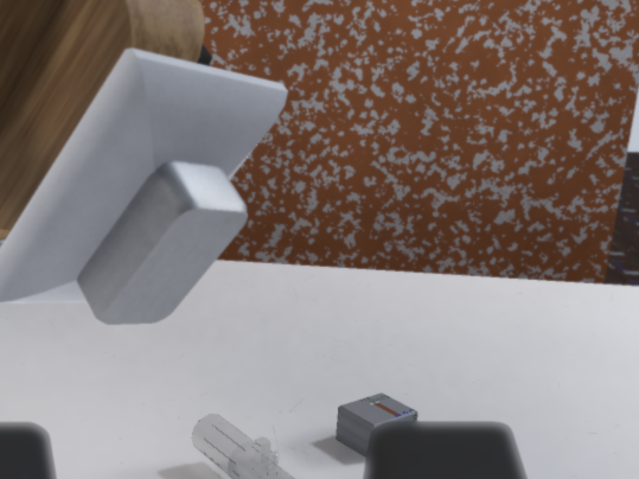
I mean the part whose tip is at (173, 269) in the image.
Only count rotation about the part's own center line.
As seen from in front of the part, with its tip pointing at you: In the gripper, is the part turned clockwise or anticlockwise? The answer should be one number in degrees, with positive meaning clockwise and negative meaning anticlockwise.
15

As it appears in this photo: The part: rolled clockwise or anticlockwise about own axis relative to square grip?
Clockwise

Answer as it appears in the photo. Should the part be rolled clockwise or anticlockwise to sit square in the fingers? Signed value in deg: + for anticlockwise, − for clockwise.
15

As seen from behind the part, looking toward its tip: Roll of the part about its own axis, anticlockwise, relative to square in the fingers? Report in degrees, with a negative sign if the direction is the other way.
15
